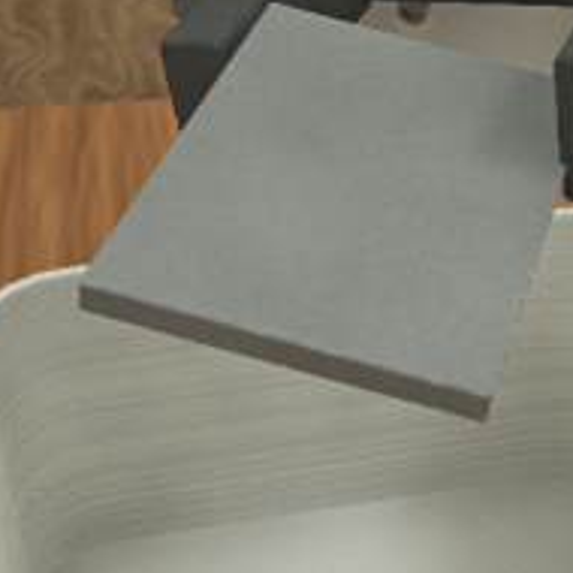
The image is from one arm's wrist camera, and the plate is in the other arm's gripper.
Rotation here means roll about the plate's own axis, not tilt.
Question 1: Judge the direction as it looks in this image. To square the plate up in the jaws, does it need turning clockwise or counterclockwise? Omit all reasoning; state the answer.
counterclockwise

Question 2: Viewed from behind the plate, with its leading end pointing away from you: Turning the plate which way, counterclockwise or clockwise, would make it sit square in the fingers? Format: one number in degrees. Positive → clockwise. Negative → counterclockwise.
16

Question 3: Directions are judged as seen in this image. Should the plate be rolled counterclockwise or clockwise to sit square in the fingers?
counterclockwise

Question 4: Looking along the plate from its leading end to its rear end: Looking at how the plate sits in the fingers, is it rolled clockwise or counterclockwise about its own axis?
clockwise
